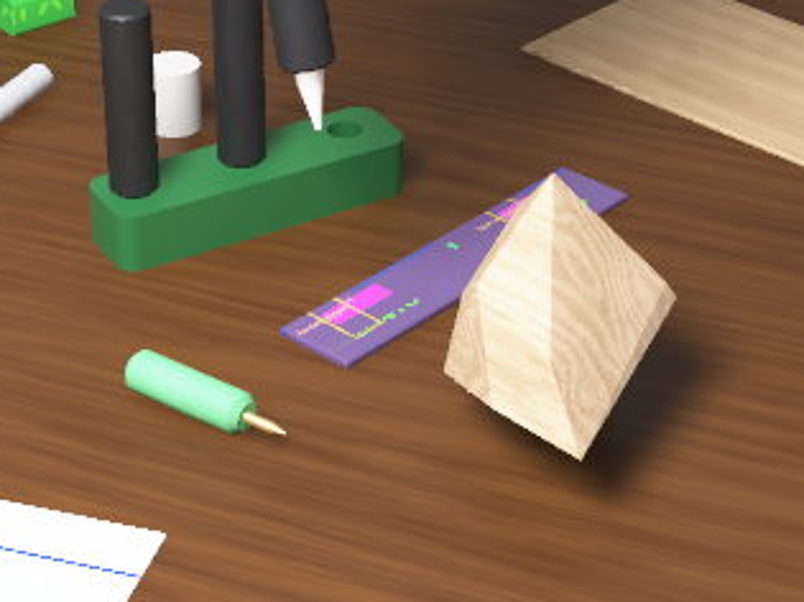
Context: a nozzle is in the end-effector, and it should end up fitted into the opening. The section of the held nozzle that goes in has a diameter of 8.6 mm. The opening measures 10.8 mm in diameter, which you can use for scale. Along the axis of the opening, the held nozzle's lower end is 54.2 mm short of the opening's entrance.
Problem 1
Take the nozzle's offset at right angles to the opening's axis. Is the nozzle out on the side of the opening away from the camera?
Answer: No
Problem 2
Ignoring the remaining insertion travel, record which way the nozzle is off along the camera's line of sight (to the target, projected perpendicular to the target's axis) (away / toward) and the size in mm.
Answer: Toward, 100 mm
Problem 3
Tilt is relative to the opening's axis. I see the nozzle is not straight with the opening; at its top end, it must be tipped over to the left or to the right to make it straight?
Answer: It must be tipped to the right.
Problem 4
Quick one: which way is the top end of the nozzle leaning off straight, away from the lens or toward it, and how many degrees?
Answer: Away from the lens, 11°
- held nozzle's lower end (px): (318,128)
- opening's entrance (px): (344,129)
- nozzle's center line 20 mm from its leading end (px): (305,52)
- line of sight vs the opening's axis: 62°
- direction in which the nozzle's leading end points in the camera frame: [0.17, 0.94, 0.28]
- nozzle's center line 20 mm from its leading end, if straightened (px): (317,57)
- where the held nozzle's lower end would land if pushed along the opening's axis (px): (321,310)
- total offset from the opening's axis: 100 mm
